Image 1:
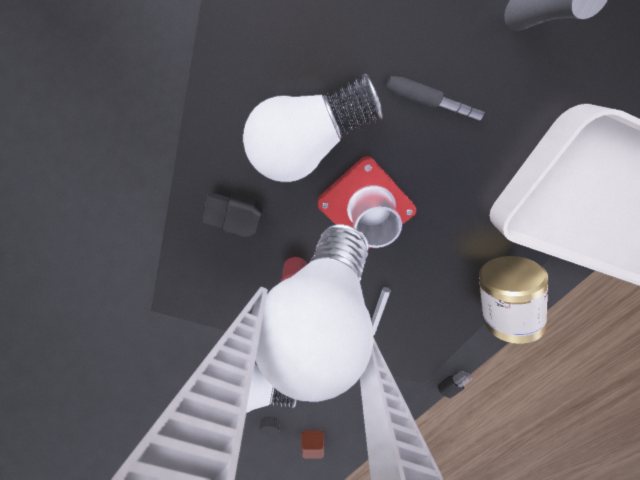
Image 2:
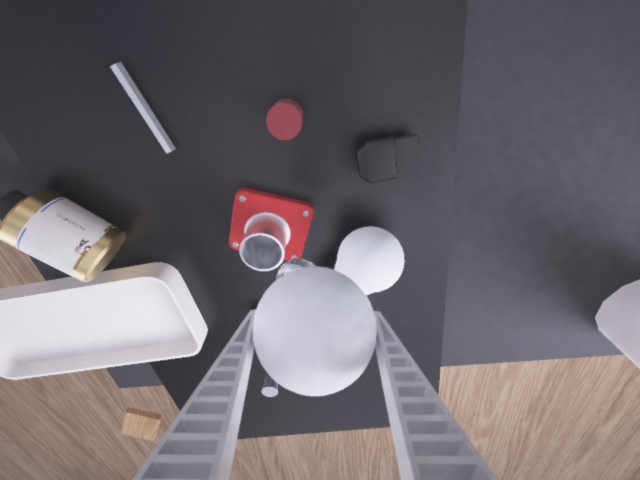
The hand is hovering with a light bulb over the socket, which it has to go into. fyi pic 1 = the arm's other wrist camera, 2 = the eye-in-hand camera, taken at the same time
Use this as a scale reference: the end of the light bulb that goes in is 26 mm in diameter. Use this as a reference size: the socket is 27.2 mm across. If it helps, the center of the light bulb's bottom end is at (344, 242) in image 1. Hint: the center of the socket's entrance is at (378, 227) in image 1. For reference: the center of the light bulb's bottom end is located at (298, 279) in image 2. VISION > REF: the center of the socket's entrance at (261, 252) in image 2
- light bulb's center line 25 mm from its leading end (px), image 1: (332, 277)
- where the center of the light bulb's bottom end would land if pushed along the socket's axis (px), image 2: (300, 248)
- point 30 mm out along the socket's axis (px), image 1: (387, 255)
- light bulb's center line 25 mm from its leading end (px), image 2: (304, 296)
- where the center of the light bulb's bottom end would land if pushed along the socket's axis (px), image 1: (340, 213)
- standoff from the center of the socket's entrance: 33.0 mm
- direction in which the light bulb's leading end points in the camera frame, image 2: [-0.16, -0.21, 0.97]
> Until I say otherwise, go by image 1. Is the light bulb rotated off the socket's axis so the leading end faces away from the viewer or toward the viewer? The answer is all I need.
toward
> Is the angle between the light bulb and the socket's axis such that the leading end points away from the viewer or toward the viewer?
toward
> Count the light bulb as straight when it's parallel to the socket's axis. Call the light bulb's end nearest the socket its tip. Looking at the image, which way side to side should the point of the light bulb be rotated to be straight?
Left
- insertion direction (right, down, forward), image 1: [0.02, -0.53, 0.85]
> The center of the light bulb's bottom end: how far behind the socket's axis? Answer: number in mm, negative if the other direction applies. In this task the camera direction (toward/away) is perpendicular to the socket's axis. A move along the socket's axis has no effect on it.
-16.5
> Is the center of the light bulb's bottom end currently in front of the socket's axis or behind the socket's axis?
in front
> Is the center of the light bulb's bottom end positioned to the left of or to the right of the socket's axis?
left
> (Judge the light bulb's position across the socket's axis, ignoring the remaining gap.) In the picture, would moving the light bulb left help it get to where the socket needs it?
No
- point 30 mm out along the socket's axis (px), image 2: (254, 280)
